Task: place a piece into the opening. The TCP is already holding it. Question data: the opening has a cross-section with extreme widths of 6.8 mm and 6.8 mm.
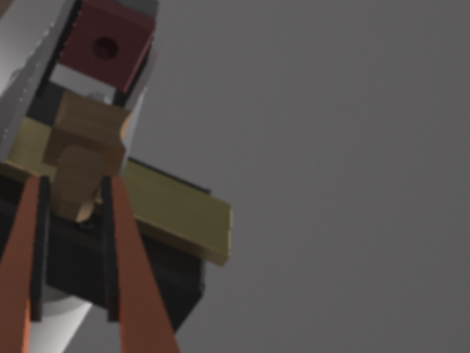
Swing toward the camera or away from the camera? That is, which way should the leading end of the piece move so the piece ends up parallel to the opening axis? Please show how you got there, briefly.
If it were straight, the piece would be seen about 29° from end-on
It's seen about 26° from end-on
Its back end leans 29 - 26 = 3° toward the camera, so its leading end points away from the camera
Answer: Toward

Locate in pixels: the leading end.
(97, 103)

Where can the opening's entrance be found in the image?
(105, 48)

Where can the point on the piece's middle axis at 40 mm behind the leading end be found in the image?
(73, 195)

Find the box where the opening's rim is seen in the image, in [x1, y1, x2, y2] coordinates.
[91, 36, 118, 60]

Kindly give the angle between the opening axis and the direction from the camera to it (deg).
25 degrees

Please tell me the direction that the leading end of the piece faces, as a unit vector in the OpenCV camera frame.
[0.13, -0.36, 0.92]

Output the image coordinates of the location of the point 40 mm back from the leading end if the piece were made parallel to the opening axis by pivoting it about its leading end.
(70, 206)

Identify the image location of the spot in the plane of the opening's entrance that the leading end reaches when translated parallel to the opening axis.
(110, 53)
